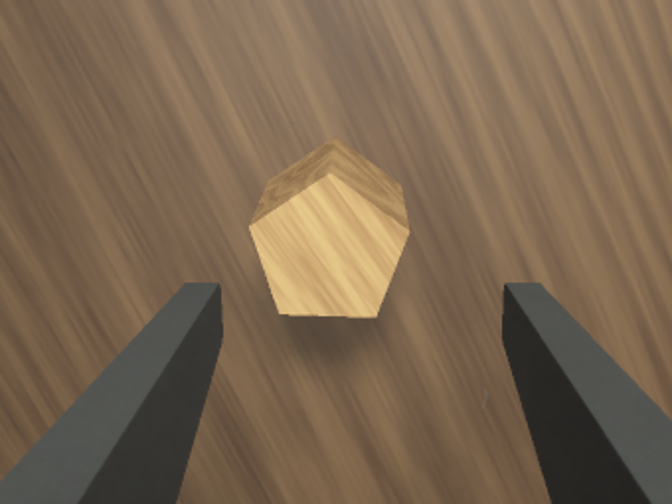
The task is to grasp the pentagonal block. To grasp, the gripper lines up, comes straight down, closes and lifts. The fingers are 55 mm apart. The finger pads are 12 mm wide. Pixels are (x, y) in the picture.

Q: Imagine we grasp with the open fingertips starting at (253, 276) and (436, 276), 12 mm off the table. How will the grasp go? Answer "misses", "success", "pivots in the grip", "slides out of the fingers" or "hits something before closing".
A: success
